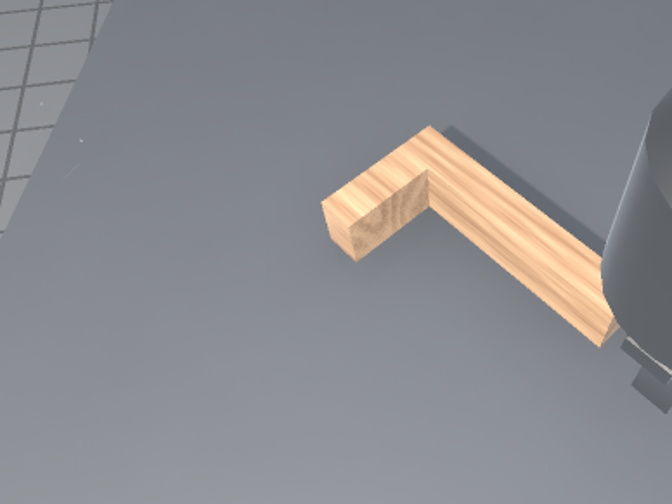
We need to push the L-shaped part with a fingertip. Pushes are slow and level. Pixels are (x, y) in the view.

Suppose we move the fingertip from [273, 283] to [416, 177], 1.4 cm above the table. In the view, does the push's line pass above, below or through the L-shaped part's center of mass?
Above it

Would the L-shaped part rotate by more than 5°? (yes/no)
yes
